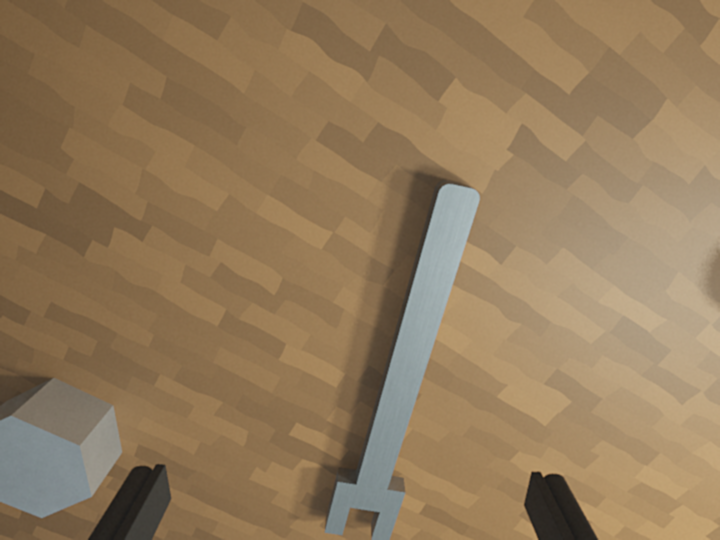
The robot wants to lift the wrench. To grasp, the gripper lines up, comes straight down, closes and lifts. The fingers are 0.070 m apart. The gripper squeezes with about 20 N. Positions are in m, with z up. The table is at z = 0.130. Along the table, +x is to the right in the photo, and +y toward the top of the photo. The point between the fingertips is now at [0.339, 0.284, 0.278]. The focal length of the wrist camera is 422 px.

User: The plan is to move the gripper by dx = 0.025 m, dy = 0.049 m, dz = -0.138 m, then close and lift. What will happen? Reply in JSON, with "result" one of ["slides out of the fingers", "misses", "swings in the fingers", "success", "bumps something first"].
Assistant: {"result": "misses"}
